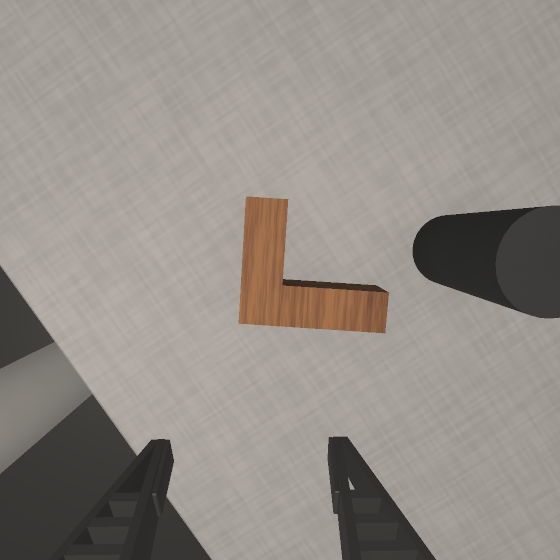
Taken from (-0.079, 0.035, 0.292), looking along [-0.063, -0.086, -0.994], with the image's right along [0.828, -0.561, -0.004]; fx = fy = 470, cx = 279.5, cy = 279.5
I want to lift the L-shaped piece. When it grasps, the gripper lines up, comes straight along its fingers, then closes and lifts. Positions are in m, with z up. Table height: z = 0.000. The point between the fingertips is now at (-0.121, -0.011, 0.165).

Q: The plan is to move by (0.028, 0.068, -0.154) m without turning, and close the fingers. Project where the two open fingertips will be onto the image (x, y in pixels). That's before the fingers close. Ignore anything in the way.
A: (203, 213) and (278, 211)

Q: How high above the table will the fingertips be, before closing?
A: 0.011 m

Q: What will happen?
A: A finger hits the L-shaped piece on the way in.

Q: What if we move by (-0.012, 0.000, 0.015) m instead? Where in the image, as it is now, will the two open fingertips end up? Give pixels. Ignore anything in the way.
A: (121, 502) and (295, 499)

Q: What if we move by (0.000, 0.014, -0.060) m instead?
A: (185, 353) and (293, 351)

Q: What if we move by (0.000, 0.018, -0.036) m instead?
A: (167, 363) and (290, 361)

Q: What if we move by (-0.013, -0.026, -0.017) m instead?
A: (197, 510) and (332, 509)
